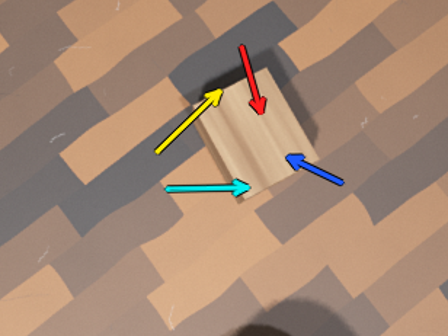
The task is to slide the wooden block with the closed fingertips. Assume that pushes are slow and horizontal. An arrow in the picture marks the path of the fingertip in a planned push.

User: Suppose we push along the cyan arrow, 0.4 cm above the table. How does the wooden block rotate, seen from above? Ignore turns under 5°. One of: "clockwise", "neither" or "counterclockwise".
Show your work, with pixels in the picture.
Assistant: The push goes from (167, 189) to (246, 187).
In the picture, it goes mostly right.
The center of mass is at (251, 138). Projected to the push's height, it's at (249, 142).
The push's line passes below the center of mass.
Pushing right, below the center of mass, turns it counterclockwise.
Answer: counterclockwise
